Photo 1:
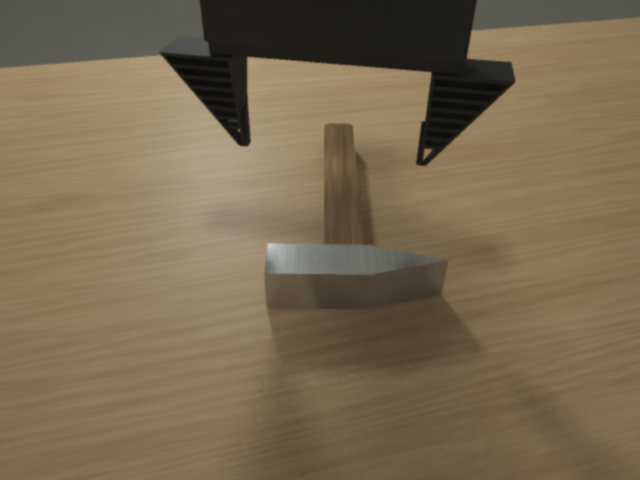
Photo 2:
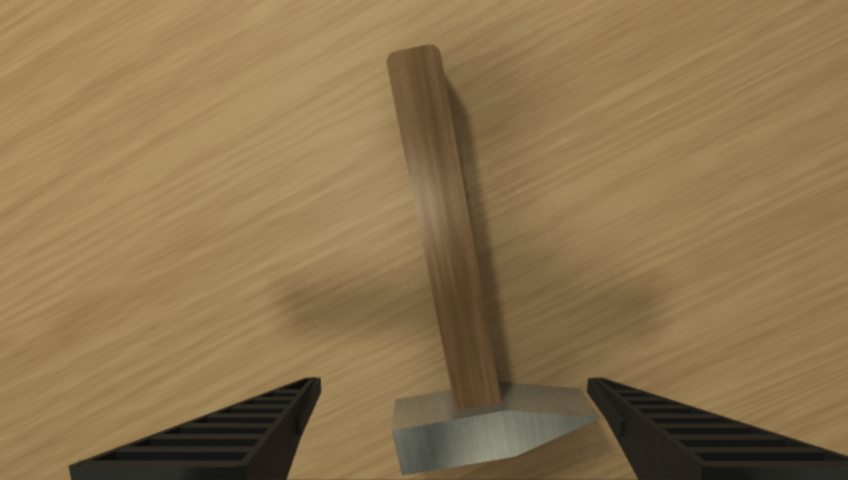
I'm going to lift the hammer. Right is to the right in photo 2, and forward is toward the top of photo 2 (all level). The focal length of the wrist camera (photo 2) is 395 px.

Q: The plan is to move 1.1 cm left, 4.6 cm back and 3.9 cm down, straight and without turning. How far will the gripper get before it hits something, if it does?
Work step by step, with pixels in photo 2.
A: Path of the gripper's tip: (454, 384) to (420, 431)
Height above the table: 5.4 cm to 1.4 cm
After 5.0 cm, a finger hits the hammer at (528, 419).
Answer: About 5.0 cm

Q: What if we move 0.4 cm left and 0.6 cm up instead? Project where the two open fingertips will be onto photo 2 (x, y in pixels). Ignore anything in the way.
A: (302, 395) and (581, 395)

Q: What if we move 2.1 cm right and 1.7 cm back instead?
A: (388, 432) and (646, 432)
